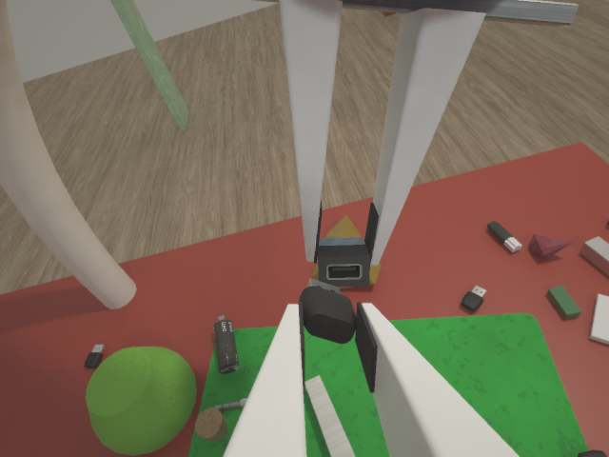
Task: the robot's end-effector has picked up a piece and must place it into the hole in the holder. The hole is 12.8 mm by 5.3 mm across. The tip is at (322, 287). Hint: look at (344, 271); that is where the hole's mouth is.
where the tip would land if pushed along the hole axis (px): (321, 275)

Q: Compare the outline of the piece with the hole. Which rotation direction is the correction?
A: Counterclockwise

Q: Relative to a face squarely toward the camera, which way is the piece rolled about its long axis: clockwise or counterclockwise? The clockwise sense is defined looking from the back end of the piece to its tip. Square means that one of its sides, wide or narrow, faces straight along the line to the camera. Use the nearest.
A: clockwise
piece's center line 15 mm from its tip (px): (326, 306)

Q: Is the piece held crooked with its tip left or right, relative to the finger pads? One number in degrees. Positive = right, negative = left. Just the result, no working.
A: 0
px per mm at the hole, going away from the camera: 2.2
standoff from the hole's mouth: 10.3 mm

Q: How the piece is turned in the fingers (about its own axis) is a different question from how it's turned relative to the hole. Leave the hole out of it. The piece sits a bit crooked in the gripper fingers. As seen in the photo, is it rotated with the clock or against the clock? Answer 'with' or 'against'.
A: with

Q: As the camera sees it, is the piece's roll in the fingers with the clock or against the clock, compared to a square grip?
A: with the clock
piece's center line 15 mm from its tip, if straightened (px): (324, 307)

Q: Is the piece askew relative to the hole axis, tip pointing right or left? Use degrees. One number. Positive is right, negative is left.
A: -3

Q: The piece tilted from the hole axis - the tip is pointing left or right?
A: left
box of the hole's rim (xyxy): [328, 265, 359, 278]

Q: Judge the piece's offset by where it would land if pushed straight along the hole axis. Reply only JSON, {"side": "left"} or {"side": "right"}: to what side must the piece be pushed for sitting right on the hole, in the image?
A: {"side": "right"}
